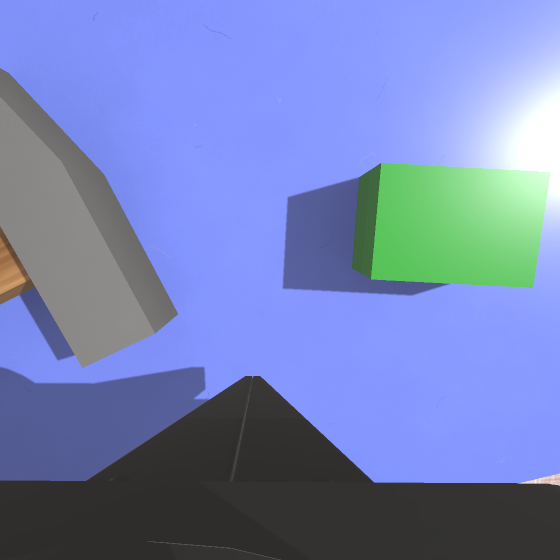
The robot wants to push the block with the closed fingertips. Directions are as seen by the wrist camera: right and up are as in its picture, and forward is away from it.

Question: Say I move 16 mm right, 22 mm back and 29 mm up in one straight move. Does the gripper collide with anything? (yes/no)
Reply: no

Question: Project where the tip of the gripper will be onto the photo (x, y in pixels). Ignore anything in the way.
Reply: (301, 314)

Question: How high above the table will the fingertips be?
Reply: 46 mm
